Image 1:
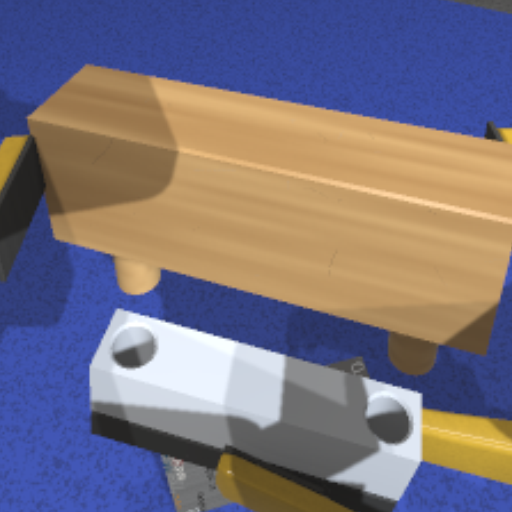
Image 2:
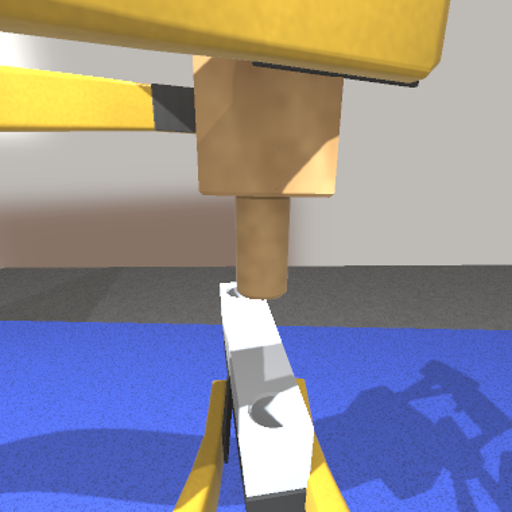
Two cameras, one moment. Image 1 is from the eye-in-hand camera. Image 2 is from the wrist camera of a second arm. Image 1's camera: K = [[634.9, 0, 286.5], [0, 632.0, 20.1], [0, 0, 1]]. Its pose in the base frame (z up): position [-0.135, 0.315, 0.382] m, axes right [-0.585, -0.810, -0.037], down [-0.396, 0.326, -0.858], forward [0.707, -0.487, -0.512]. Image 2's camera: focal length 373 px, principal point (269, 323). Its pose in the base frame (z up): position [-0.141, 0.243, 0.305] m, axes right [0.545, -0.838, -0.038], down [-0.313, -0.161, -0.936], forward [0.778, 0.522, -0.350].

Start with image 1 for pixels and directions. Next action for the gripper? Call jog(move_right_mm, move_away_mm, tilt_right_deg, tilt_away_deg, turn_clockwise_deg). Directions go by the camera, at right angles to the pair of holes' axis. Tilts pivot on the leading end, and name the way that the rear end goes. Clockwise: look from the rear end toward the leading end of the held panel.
jog(1.1, -0.9, 9, -2, -6)
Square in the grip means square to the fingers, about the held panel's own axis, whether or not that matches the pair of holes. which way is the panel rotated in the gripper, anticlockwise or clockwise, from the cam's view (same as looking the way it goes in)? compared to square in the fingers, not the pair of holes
clockwise
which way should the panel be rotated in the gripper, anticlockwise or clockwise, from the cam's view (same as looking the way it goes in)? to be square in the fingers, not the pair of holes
anticlockwise
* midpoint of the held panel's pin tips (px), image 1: (267, 315)
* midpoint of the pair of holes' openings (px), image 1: (259, 380)
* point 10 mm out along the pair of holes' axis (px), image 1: (267, 347)
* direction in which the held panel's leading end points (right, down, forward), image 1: [-0.01, 0.88, 0.47]
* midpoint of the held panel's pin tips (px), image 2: (256, 259)
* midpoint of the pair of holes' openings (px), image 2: (253, 335)
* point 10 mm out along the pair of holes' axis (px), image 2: (252, 294)
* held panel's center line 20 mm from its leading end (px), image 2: (256, 144)
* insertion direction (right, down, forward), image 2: [-0.01, 0.85, 0.52]
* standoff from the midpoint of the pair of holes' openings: 16.9 mm
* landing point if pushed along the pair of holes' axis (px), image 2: (256, 332)
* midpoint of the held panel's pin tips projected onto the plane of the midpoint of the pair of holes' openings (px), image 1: (253, 373)
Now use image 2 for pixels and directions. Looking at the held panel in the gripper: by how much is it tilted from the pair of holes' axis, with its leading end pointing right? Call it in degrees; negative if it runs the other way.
-1
